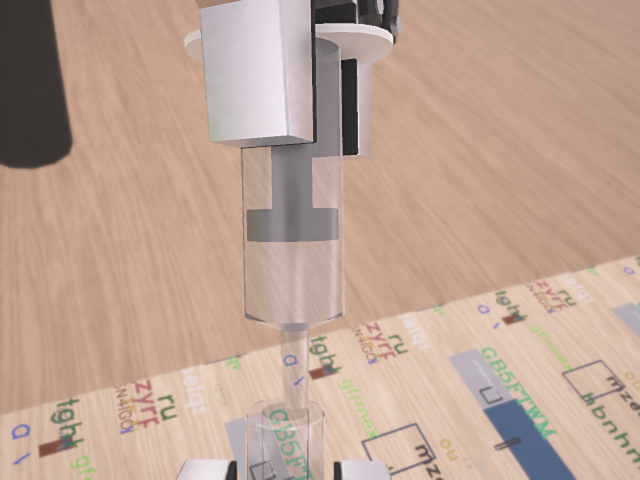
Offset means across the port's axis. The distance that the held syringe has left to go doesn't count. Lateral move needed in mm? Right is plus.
-2.1 mm

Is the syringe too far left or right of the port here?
right

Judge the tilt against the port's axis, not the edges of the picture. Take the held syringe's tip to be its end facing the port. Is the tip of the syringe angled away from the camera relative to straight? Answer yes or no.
no

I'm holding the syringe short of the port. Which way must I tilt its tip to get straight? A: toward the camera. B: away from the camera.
B

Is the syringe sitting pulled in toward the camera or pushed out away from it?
Pulled in toward the camera, 1.0 mm.

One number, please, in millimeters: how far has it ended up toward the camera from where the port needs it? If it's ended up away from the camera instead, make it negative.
+1.0 mm
